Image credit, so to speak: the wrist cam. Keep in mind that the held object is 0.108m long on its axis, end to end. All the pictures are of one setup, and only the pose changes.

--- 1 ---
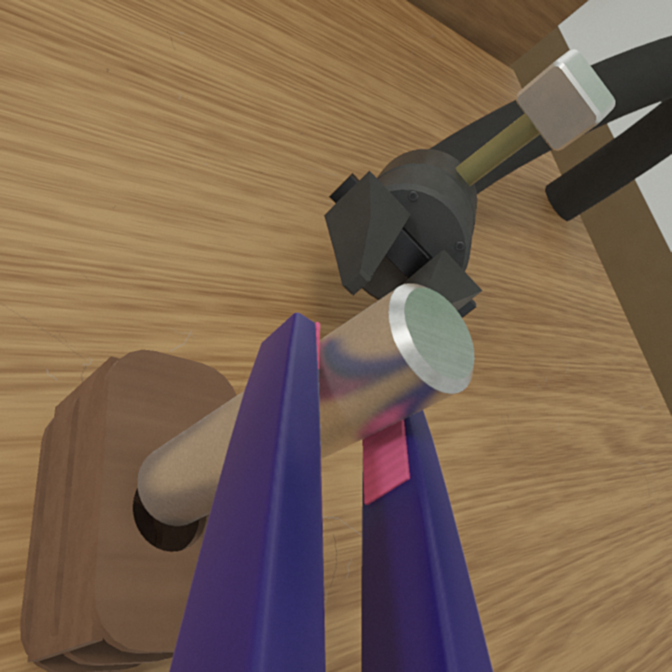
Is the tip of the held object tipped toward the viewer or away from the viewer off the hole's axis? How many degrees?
Away, 1°
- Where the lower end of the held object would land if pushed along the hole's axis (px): [163, 492]

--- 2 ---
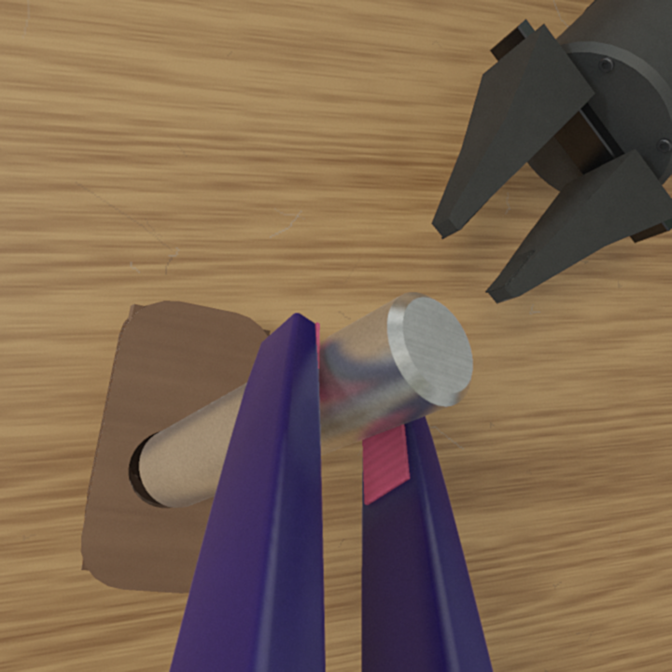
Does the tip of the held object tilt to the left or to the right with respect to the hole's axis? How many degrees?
Left, 23°
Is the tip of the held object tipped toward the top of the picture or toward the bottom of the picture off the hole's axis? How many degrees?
Down, 22°
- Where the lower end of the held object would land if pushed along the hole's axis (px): [171, 463]

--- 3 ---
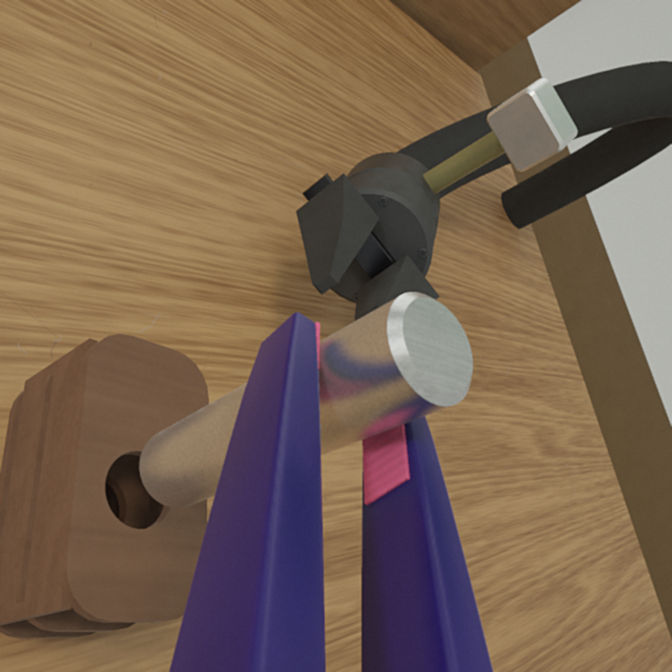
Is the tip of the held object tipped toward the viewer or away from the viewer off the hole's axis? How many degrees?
Away, 8°
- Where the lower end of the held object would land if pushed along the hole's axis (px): [139, 483]
